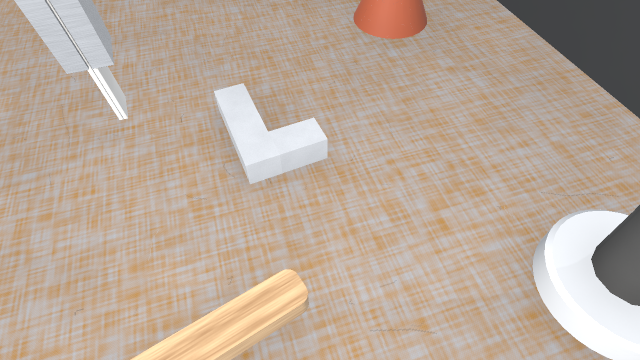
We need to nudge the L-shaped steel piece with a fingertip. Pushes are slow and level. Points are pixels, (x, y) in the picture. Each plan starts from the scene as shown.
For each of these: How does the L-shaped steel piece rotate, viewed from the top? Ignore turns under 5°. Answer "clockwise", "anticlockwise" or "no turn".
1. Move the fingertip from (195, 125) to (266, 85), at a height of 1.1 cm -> clockwise
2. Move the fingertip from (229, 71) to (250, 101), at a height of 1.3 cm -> no turn
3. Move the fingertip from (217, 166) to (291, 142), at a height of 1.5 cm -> anticlockwise
